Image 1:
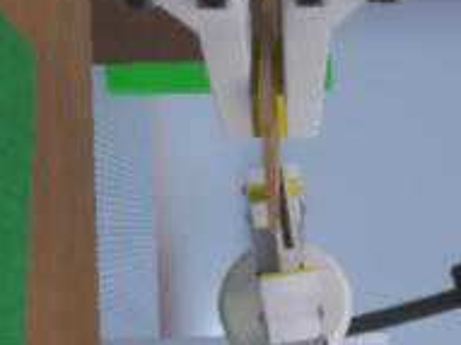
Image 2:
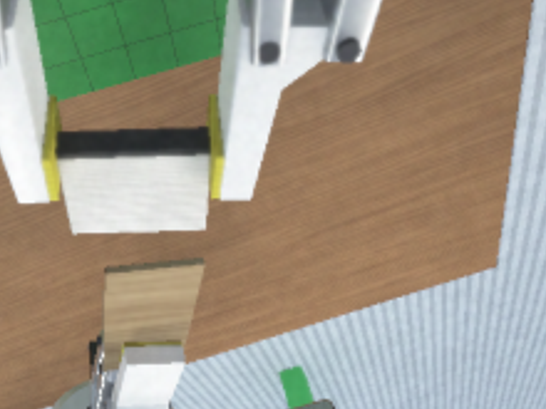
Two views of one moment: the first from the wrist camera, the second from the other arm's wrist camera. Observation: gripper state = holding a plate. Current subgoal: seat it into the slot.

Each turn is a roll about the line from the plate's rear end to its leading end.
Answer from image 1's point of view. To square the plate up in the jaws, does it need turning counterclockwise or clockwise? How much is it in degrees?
3 deg counterclockwise
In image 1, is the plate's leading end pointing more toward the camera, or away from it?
Away
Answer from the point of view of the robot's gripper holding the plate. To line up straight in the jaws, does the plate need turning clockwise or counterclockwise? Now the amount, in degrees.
3 deg counterclockwise
